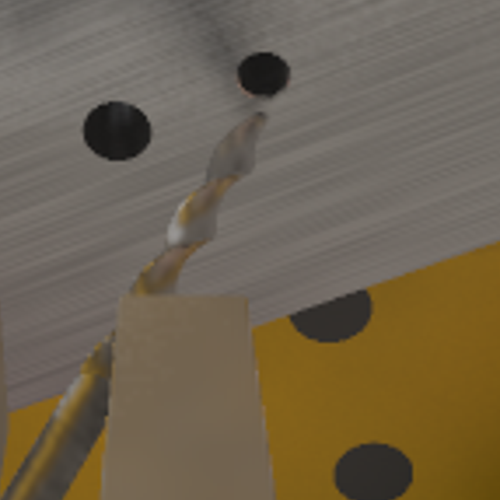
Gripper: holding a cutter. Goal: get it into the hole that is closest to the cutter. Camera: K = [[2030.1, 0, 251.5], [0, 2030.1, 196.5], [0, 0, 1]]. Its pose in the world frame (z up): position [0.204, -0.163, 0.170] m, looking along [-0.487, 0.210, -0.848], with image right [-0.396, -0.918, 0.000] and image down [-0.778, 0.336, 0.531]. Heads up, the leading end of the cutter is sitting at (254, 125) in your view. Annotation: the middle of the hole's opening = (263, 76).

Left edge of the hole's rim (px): (238, 76)
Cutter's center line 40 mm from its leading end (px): (51, 466)
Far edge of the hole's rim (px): (263, 98)
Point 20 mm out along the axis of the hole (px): (264, 210)
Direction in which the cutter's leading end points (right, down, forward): [0.33, -0.58, 0.75]
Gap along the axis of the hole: 2.6 mm
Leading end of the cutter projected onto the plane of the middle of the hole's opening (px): (254, 109)
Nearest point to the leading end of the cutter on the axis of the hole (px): (263, 92)
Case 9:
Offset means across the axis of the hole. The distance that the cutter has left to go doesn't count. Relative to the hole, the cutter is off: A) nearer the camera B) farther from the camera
B
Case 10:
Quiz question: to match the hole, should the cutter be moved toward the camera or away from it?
Toward it
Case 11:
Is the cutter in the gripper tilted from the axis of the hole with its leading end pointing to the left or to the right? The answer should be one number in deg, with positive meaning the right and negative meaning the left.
19.3
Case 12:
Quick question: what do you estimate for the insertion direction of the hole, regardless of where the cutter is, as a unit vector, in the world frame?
[0.00, 0.00, -1.00]
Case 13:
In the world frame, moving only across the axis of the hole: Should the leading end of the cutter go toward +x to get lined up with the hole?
Yes
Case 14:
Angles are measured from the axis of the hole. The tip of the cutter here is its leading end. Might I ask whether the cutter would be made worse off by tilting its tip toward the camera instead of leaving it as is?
Yes
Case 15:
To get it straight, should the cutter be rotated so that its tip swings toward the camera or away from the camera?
Away from the camera
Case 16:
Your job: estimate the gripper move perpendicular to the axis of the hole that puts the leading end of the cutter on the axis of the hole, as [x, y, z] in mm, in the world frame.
[2.5, -1.9, 0.0]
